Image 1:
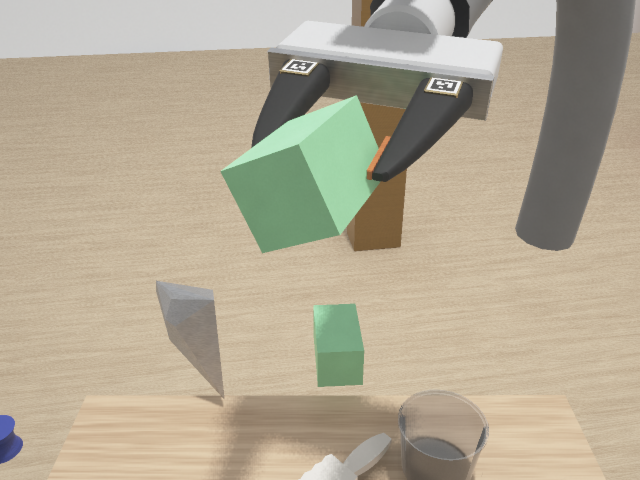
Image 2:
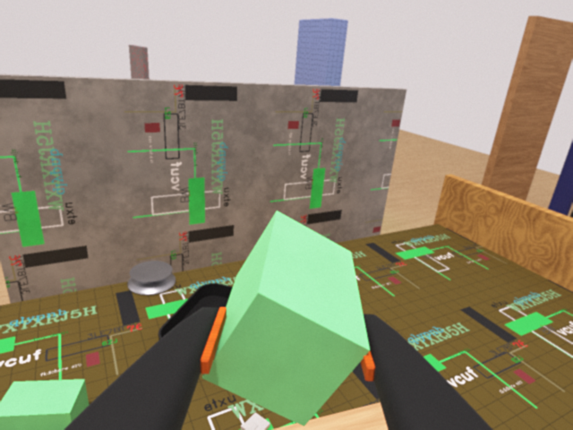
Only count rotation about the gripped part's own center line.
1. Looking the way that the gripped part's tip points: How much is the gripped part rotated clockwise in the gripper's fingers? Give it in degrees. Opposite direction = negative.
28
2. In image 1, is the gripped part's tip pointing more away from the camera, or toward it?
toward
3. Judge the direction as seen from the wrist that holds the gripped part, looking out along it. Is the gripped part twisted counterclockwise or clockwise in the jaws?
clockwise
